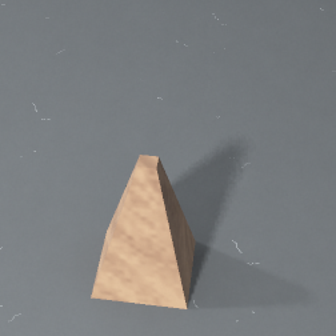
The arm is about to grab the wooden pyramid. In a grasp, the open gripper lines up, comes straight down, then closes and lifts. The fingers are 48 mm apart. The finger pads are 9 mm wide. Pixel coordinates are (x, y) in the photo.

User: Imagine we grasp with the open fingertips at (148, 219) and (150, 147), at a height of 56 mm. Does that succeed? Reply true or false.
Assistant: true
